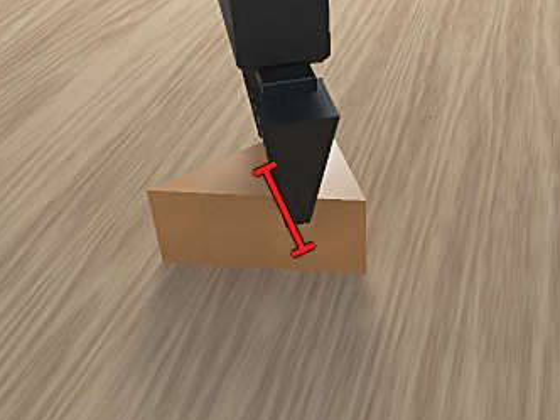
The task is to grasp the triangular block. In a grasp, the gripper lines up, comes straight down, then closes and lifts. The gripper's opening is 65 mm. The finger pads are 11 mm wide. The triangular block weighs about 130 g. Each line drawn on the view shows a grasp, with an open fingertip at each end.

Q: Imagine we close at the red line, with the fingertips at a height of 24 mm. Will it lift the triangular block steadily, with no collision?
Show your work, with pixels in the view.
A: Open fingertips: (264, 168) and (303, 249)
Way in: clear.
The fingers overlap it by 19 mm from their tips.
Width at the pads: 51 mm
Once gripped, the pads press on it about 20° from head-on.
Weight: about 130 g
Center of mass: (282, 203), 2 mm horizontally from the middle of where it's gripped
The pads can hold that.
Answer: Yes.
